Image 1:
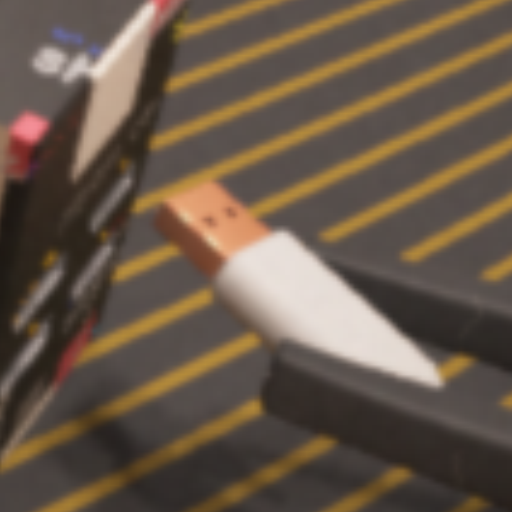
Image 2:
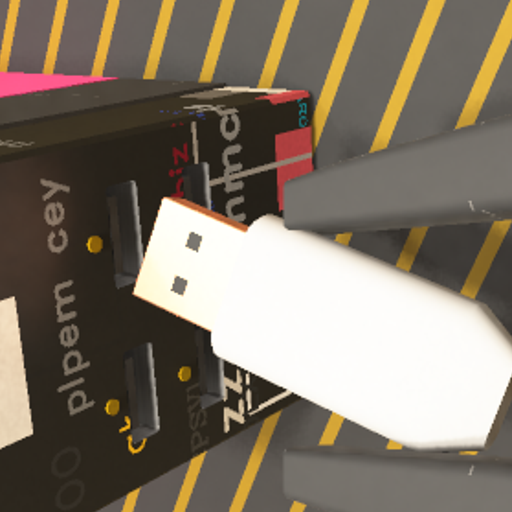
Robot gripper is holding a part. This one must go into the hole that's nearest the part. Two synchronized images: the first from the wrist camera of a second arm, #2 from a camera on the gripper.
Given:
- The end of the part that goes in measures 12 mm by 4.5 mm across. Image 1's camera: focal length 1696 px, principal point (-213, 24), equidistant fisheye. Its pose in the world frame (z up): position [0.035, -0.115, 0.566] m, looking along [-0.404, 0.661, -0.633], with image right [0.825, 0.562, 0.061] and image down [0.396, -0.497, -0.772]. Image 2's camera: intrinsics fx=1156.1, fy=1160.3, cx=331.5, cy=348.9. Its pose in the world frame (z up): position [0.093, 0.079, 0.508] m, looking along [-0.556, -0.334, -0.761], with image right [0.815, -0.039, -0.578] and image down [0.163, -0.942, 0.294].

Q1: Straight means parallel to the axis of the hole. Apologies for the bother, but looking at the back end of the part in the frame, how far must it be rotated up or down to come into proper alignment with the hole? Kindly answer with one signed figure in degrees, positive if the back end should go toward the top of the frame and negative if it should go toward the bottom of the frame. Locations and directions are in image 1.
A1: +16°
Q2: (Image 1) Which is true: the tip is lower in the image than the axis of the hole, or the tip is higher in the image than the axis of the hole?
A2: Higher
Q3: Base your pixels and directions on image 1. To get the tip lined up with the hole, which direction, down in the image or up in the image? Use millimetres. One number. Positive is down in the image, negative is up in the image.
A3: 3.0
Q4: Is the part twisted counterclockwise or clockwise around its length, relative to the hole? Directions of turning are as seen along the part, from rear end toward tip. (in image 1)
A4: Clockwise
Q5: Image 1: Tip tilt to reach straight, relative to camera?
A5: 8° toward the camera.
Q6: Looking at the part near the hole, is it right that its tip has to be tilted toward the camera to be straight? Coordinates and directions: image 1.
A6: Yes
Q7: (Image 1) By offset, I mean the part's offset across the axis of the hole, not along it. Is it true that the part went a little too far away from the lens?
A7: No
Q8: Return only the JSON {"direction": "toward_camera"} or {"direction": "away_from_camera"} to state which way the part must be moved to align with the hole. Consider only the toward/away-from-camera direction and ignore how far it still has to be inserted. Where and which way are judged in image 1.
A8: {"direction": "away_from_camera"}
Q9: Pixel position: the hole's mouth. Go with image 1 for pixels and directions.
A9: (114, 195)
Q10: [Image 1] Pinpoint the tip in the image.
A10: (181, 201)
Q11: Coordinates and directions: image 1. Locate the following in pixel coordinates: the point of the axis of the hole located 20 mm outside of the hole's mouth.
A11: (247, 259)
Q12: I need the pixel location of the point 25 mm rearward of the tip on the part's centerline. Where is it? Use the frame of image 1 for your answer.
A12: (319, 327)
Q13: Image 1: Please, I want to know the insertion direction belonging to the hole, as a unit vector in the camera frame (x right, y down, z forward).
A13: [-0.82, -0.40, 0.40]
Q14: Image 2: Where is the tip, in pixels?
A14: (157, 246)
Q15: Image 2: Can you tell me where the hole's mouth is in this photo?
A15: (125, 234)
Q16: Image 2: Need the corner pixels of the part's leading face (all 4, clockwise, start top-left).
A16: (162, 195), (183, 198), (152, 293), (131, 294)
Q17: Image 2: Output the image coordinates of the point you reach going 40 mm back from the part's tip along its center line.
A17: (464, 384)
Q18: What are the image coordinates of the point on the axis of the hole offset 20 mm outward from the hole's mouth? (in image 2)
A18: (251, 253)
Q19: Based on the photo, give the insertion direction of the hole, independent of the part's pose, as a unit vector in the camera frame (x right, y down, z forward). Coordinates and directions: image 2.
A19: [-0.82, -0.16, 0.56]
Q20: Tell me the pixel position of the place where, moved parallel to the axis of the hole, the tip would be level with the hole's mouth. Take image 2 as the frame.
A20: (103, 237)
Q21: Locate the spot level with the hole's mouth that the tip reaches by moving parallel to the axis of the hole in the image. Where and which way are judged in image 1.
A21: (121, 173)
